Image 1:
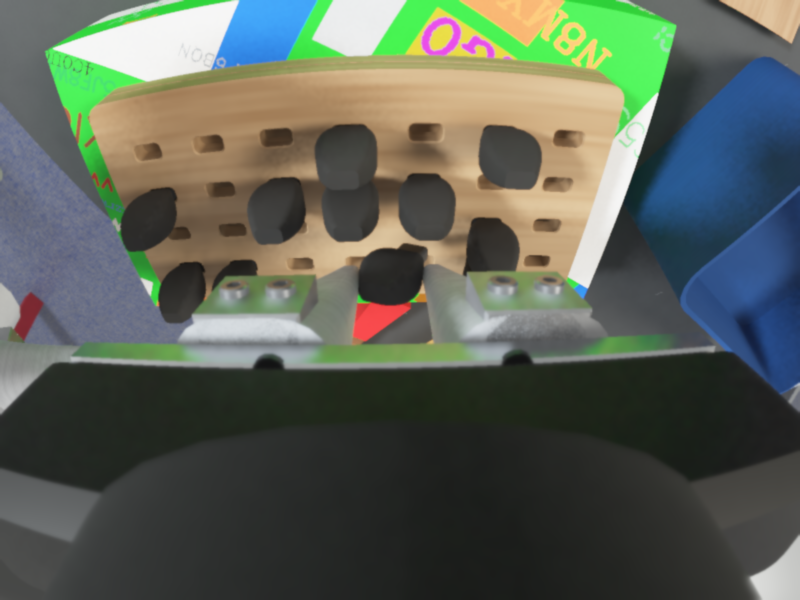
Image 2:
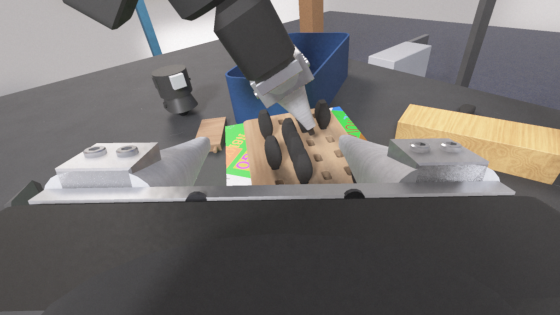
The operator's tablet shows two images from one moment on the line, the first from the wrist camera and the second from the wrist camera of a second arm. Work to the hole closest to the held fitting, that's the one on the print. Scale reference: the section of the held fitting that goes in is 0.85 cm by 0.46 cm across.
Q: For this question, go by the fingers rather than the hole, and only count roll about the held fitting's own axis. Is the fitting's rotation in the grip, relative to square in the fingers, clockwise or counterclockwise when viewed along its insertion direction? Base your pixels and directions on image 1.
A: Clockwise
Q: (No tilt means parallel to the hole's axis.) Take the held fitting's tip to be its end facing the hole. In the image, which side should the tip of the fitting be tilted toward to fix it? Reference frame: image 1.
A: Left
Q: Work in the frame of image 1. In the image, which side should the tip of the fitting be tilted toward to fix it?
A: Left
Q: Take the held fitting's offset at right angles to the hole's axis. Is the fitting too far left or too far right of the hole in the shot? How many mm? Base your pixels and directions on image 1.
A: Left, 2.9 mm
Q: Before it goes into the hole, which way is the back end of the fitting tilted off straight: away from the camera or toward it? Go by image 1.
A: The back end is tilted 23° toward the camera.
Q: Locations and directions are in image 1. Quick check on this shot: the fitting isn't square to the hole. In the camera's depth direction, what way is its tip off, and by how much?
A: Away from the camera, 23°
